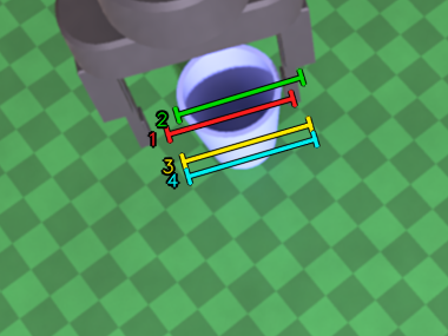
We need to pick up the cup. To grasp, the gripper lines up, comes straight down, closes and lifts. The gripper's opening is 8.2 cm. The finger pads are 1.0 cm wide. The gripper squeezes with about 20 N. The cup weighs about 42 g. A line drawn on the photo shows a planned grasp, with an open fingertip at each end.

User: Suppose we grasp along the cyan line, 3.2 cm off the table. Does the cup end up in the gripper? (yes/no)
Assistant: no
